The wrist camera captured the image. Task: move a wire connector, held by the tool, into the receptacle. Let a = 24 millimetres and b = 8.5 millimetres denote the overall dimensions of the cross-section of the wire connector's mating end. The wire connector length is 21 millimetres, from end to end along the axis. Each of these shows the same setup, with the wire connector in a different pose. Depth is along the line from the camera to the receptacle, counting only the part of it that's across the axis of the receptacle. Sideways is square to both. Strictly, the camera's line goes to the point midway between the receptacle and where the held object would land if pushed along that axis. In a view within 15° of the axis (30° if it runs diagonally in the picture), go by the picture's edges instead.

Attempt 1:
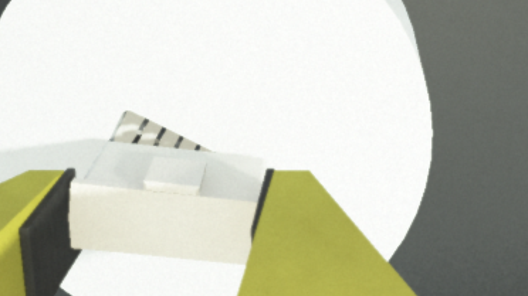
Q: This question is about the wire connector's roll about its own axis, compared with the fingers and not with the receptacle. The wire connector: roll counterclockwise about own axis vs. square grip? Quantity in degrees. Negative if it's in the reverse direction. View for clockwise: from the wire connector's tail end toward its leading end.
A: -7.6

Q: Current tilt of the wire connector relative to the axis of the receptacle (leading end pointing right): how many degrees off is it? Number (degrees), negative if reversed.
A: -2.4
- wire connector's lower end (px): [184, 175]
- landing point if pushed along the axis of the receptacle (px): [186, 170]

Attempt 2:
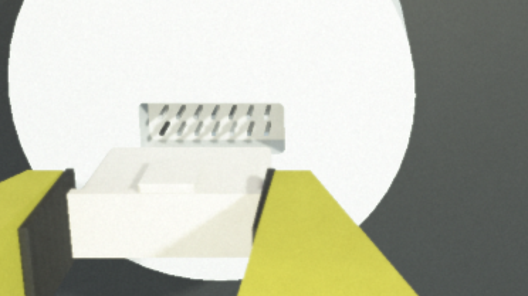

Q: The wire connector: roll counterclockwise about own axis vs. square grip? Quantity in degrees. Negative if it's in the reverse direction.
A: 0.0

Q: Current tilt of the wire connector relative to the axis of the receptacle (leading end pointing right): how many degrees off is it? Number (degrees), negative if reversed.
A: 0.0
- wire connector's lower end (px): [191, 173]
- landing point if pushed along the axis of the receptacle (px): [212, 128]

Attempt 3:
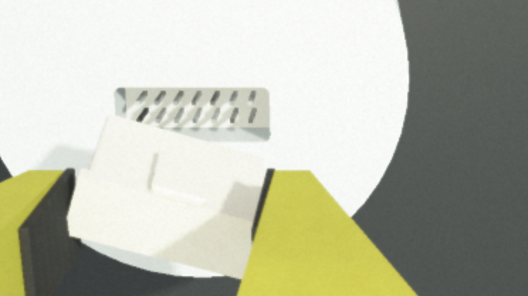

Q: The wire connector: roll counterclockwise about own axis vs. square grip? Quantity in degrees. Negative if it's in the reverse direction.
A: -19.7

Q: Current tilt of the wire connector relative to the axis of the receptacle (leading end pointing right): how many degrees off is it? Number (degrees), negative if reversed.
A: -7.4
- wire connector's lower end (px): [180, 160]
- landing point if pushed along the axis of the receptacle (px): [193, 133]
